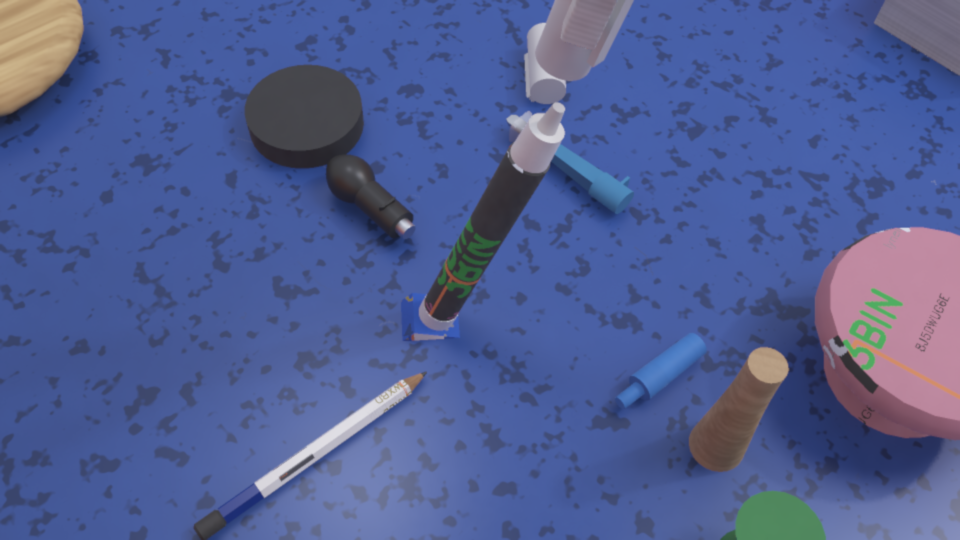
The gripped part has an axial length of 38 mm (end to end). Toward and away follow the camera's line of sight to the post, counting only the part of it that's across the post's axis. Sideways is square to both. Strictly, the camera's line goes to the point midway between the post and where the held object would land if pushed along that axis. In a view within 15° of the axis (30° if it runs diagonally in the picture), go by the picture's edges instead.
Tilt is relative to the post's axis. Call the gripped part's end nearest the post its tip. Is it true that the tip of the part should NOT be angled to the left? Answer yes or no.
no
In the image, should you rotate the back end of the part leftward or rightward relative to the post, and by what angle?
Rightward, 4.0°
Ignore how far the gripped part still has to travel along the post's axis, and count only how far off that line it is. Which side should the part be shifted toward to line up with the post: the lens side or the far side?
the lens side
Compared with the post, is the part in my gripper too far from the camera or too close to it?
It's too far from the camera.
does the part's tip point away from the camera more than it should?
yes
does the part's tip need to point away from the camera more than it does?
no
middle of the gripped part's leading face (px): (562, 59)
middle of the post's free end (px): (558, 107)
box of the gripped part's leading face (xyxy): [534, 37, 590, 81]
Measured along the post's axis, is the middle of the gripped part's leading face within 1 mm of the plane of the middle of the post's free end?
no
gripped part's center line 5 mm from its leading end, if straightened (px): (569, 47)
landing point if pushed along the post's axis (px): (548, 84)
